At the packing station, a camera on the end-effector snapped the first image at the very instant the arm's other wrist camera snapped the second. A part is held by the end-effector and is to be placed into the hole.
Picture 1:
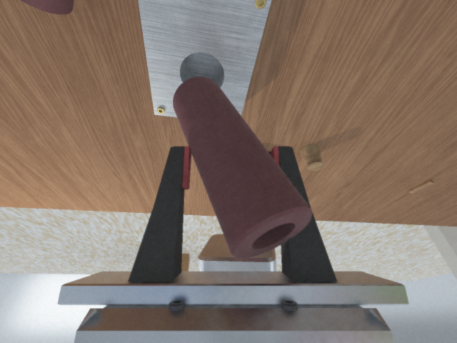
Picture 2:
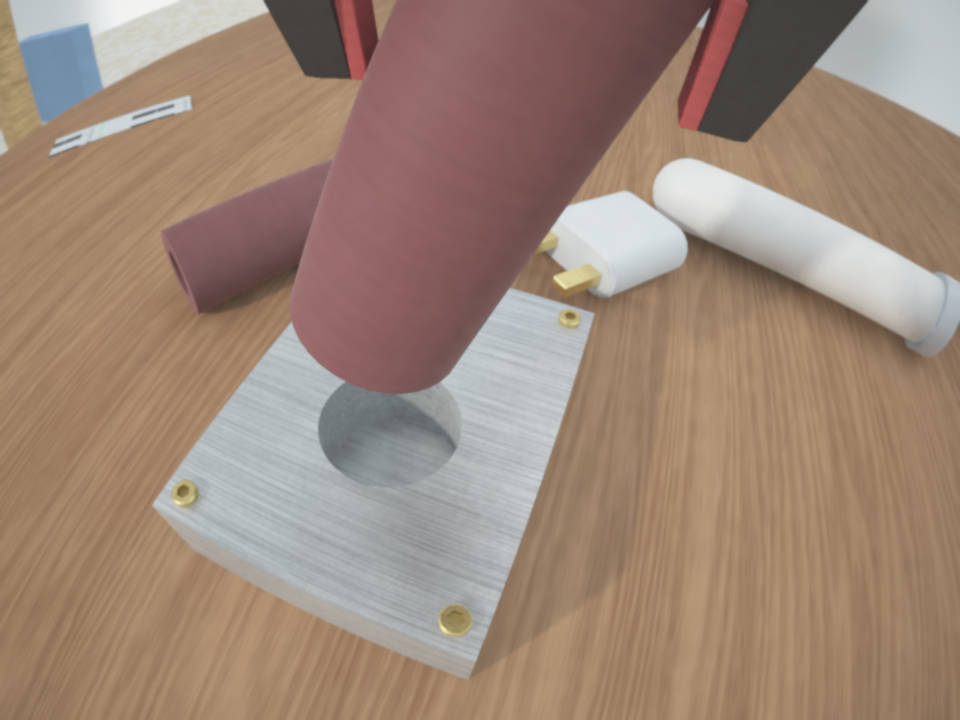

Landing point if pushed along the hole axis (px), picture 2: (389, 422)
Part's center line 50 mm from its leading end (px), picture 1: (231, 161)
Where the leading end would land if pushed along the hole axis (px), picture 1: (202, 75)
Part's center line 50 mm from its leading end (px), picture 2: (531, 27)
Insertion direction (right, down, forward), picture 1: [0.00, -0.79, 0.62]
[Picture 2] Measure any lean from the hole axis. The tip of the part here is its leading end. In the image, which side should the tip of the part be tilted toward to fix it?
Right
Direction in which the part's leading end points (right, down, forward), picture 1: [-0.37, -0.70, 0.62]
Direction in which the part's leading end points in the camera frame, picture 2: [-0.44, 0.59, 0.68]
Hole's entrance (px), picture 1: (202, 75)
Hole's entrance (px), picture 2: (389, 422)
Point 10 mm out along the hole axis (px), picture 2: (386, 392)
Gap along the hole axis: 29.4 mm
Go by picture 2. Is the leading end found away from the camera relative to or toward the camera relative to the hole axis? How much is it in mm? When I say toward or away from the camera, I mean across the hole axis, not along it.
0.0 mm
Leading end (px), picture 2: (378, 317)
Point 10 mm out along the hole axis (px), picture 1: (201, 83)
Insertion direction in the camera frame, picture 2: [-0.07, 0.66, 0.74]
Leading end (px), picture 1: (198, 101)
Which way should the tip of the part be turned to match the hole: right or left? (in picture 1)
Right
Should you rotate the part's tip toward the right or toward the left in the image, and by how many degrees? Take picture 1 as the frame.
Toward the right, 20°
